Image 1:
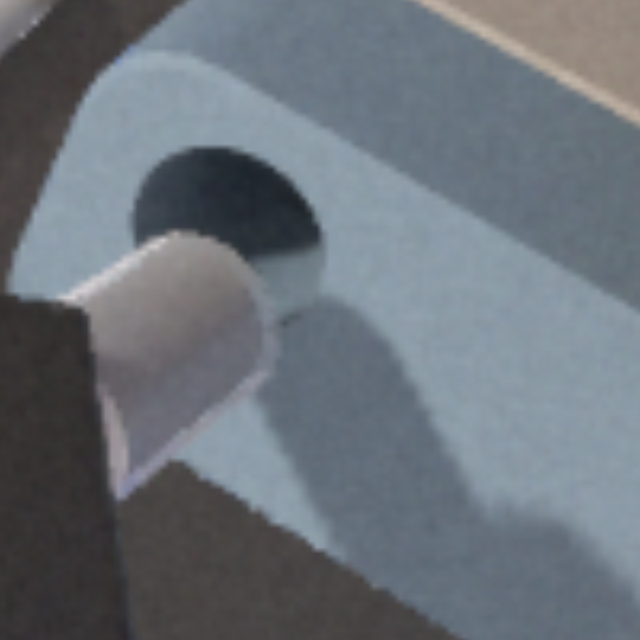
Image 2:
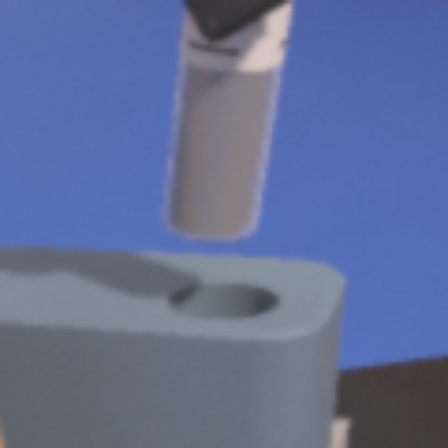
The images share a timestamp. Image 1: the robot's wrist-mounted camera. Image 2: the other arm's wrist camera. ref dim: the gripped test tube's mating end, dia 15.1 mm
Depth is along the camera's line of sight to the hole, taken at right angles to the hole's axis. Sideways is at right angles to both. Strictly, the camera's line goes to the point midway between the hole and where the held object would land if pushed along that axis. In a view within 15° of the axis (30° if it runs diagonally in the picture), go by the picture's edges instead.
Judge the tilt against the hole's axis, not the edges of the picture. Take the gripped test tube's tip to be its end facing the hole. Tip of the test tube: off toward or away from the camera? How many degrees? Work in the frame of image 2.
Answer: Away, 6°
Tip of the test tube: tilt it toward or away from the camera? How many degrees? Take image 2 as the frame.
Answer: Toward, 6°
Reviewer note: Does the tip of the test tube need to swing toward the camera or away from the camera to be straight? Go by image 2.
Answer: The tip needs to swing 6° toward the camera.
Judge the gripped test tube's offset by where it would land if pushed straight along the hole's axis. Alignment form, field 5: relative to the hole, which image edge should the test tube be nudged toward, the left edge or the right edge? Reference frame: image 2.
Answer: Right edge
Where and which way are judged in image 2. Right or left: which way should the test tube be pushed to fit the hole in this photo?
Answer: It should be pushed to the right.
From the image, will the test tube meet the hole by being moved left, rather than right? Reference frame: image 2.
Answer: No
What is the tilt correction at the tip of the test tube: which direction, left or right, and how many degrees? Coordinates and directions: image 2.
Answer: Right, 5°
